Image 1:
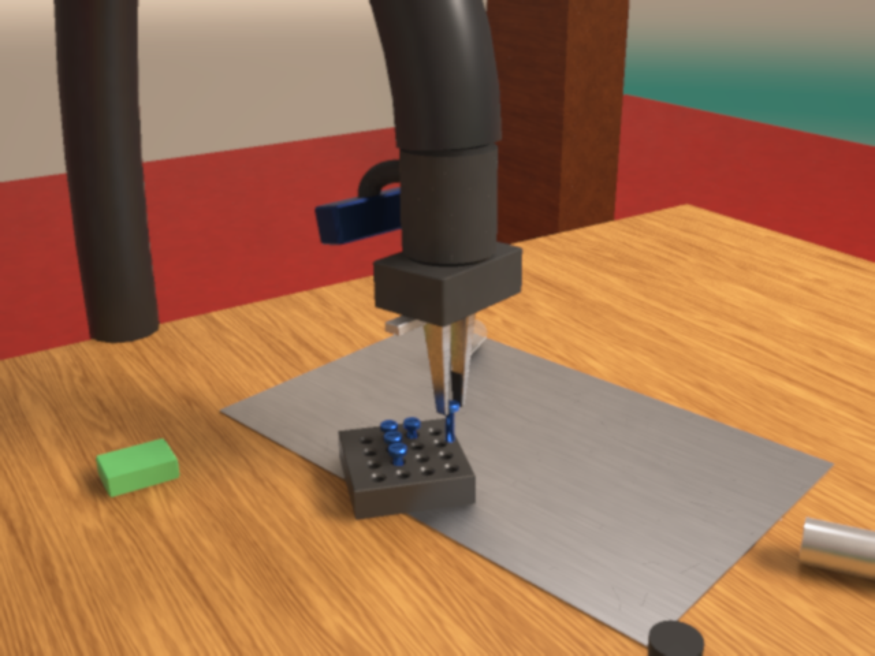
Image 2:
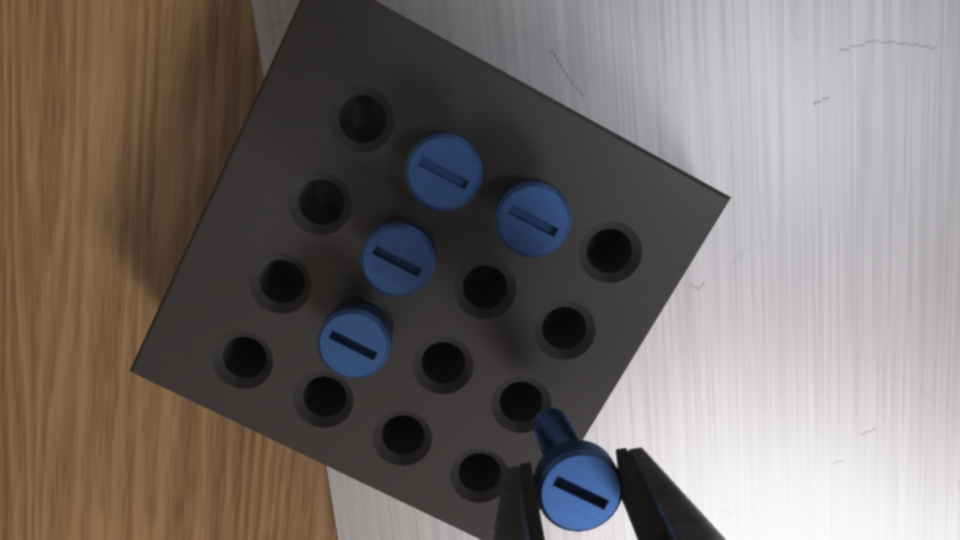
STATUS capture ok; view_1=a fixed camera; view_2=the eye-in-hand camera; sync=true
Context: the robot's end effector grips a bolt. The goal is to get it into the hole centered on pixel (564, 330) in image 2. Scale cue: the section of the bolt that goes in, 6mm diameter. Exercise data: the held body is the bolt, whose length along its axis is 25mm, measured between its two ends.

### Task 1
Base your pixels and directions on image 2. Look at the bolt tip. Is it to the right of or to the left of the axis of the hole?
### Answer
left
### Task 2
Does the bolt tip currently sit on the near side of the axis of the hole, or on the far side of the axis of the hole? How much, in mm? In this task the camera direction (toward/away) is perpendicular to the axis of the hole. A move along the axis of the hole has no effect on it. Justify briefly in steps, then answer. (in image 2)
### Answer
Image 2: tip at (550, 424), hole at (564, 330)
Image 1: tip at (449, 440), hole at (439, 443)
Let g be the gap along the axis, d the offset away from image 2's camera, and s the offset to the right in image 2
s ≈ -6.0 mm
In image 2 it looks 13.5 mm out along the axis: 0.32 g + 0.94 d + 0.06 s = 13.5
In image 1 it looks 1.9 mm out along the axis: 0.86 g - 0.29 d + 0.42 s = 1.9
Solving: g = 9.1 mm, d = 11.7 mm
Final answer: far side, 11.7 mm
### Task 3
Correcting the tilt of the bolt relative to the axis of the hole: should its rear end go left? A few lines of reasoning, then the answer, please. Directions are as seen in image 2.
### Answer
Tip at (550, 424)
20 mm back along its center line: (573, 476)
If it were straight, that would be at (562, 486)
The difference has a component of 13.0 px right
At about 7.39 px/mm, that's 13.0 / 7.39 = 1.8 mm
Its rear end leans asin(1.8 / 20) = 5° that way, so its tip points left
Final answer: yes
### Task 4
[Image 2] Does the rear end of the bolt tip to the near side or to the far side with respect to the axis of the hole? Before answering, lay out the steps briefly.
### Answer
If it were straight, the bolt would be seen about 25° from end-on
It's seen about 22° from end-on
Its rear end leans 25 - 22 = 3° to the near side, so its tip points to the far side
Final answer: near side
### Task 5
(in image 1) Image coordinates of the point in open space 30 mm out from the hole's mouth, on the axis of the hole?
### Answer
(439, 402)
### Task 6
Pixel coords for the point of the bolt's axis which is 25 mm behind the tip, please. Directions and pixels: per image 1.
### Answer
(450, 403)
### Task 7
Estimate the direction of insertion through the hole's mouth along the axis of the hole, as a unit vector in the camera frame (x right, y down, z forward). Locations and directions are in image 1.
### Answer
[0.01, 0.91, 0.40]
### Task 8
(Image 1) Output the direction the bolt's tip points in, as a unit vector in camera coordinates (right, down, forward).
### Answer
[0.00, 0.95, 0.31]
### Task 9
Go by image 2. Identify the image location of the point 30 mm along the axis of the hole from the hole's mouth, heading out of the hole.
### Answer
(587, 400)
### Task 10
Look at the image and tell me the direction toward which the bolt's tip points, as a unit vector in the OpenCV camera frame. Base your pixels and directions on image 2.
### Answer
[-0.07, -0.17, 0.98]
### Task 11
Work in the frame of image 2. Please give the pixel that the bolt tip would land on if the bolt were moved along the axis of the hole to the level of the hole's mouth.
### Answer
(546, 402)
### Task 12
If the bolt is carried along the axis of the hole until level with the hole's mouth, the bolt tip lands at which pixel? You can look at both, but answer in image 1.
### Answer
(449, 452)
